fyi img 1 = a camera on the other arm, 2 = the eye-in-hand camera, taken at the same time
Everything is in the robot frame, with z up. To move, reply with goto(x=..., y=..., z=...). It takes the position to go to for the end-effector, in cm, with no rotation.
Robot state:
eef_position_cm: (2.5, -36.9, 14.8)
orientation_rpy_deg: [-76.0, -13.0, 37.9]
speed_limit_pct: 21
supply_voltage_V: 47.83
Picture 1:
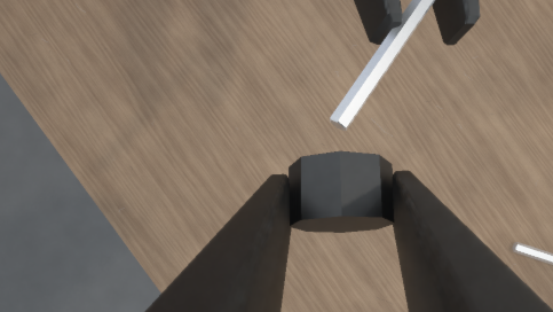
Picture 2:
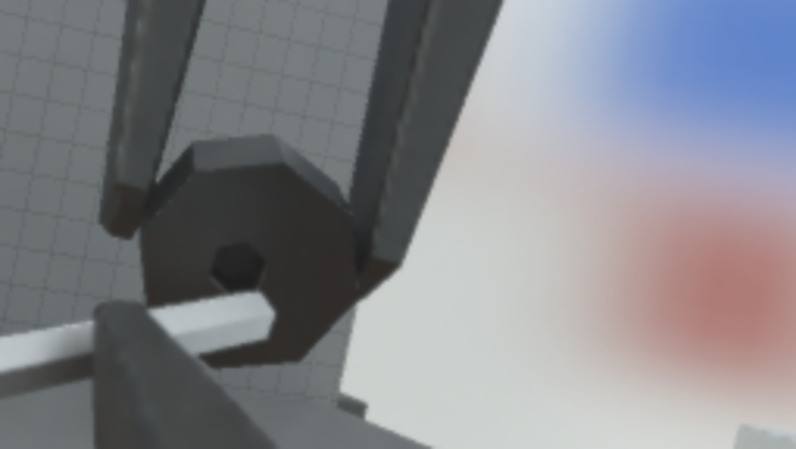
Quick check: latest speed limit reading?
21%
